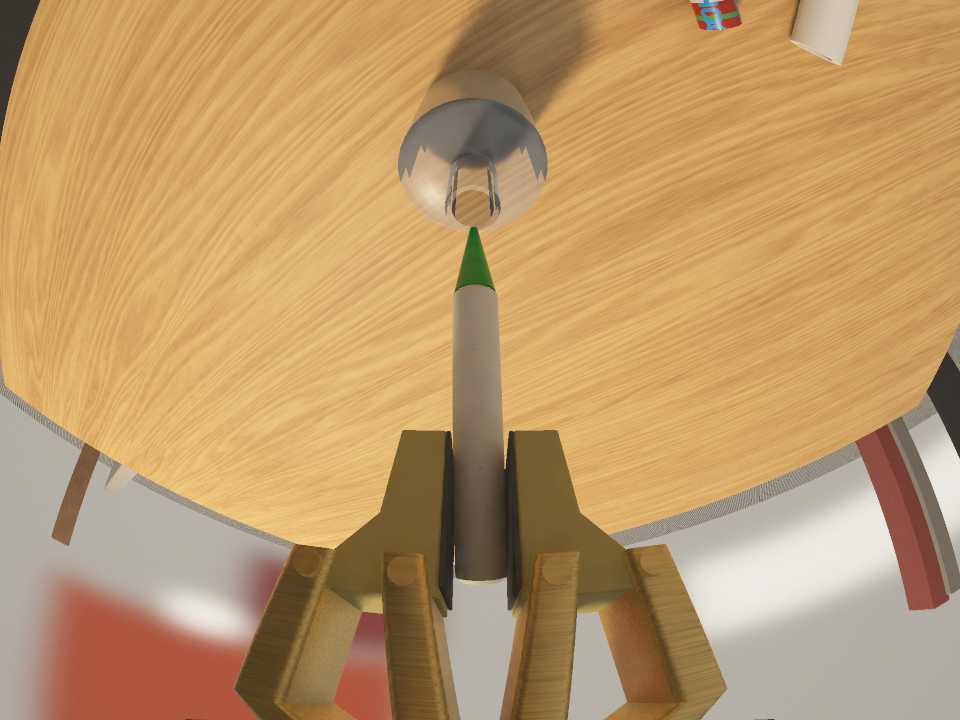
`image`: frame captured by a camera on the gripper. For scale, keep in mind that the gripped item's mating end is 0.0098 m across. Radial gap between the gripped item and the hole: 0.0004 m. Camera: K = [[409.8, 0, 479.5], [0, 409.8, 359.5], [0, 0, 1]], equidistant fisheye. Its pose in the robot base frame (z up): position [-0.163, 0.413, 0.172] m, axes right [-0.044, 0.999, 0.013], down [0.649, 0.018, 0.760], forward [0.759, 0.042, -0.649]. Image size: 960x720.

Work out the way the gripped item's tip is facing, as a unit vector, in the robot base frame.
[-0.36, -0.03, -0.93]

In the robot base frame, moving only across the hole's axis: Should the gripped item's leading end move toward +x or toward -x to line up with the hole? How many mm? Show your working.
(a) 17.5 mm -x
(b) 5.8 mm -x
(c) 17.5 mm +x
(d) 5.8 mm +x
Move to the right ≈ -0.2 mm, along [-0.03, 1.00, 0.00]
Move away from the viewer ≈ -5.8 mm, along [1.00, 0.03, 0.00]
x: -0.2 × -0.03 + -5.8 × 1.0 = -5.8 mm
=> b

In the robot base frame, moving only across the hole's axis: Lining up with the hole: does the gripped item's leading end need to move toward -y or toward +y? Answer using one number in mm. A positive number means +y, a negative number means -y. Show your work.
Move to the right ≈ -0.2 mm, along [-0.03, 1.00, 0.00]
Move away from the viewer ≈ -5.8 mm, along [1.00, 0.03, 0.00]
y: -0.2 × 1.0 + -5.8 × 0.03 = -0.4 mm
=> -0.4

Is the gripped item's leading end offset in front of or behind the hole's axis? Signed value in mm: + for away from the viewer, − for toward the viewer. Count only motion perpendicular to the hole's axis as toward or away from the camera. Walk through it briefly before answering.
Tip at (473, 229), hole at (472, 208)
Gap along the axis ≈ 0.5 mm
Pushed straight in, it lands at (473, 228)
Its miss has a component of 19.5 px away from the viewer
Scale that way ≈ 3.36 px/mm
Offset = 19.5 / 3.36 = 5.8 mm
=> 5.8

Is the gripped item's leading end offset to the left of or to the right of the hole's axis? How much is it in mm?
right, 0.2 mm

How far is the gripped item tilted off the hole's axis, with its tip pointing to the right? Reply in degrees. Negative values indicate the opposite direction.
-1

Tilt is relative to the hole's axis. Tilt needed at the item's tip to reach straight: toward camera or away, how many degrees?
Away, 21°

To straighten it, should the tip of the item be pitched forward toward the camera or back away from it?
The tip should be pitched back away from the camera.

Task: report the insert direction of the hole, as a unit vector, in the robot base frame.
[0.00, 0.00, -1.00]

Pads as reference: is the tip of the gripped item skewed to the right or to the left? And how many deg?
left, 1 deg

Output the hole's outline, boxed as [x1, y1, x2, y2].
[451, 190, 493, 226]

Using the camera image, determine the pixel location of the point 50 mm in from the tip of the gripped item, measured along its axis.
(477, 425)

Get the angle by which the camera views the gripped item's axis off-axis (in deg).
52 deg

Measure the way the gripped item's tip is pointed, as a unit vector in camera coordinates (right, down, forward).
[-0.02, -0.94, 0.33]

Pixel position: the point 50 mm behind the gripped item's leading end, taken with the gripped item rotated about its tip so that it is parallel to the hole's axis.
(474, 386)
